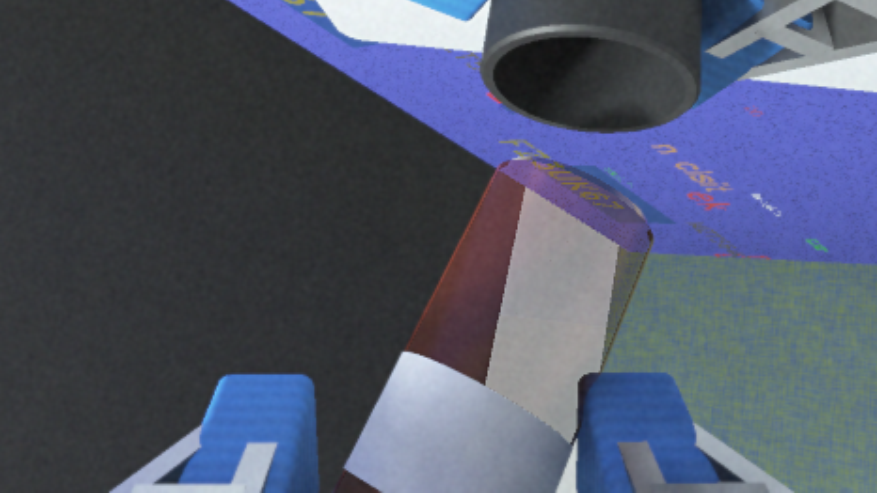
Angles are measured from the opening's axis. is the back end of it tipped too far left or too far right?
left
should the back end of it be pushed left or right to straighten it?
right
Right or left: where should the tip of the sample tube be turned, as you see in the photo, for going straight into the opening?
left
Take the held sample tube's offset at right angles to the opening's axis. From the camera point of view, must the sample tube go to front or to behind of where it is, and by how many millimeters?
To front, 8.9 mm
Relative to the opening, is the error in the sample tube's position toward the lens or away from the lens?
Away from the lens
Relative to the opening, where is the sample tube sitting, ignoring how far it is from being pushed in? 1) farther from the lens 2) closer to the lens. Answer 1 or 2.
1
